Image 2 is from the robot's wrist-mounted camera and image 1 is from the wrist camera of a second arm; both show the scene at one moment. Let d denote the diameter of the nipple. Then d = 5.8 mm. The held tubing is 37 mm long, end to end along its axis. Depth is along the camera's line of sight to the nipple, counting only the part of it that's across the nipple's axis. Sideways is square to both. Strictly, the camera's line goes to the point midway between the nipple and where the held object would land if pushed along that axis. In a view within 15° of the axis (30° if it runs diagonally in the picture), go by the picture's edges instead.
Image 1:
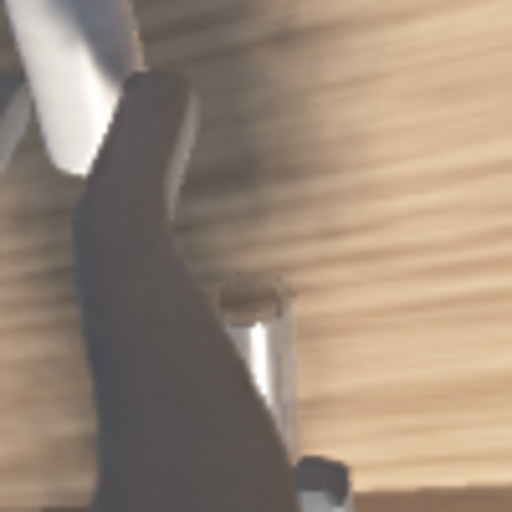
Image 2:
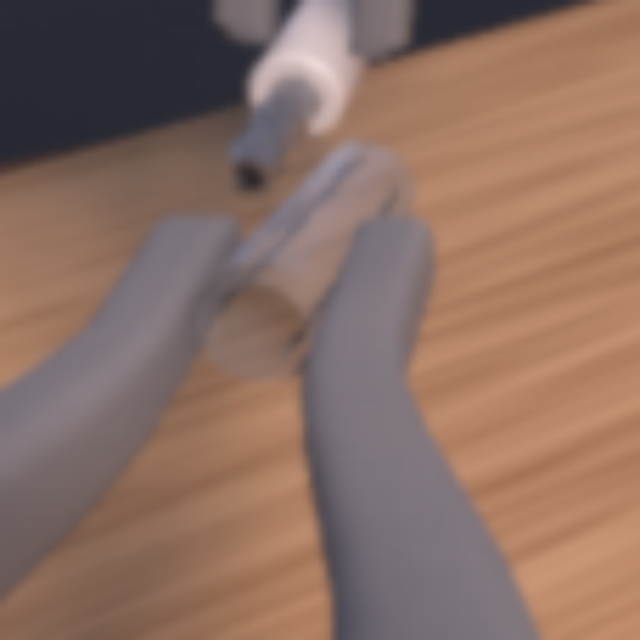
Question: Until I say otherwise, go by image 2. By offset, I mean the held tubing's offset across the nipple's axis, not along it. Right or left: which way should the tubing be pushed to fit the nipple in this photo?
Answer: It should be pushed to the left.
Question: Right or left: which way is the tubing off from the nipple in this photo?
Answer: It's off to the right.
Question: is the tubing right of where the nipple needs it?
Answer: yes
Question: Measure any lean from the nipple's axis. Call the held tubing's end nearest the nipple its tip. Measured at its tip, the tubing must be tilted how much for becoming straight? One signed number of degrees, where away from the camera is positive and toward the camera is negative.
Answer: -8.3°
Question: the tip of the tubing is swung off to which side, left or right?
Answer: right
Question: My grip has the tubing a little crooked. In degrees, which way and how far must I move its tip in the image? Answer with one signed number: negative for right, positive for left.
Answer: 5.8°
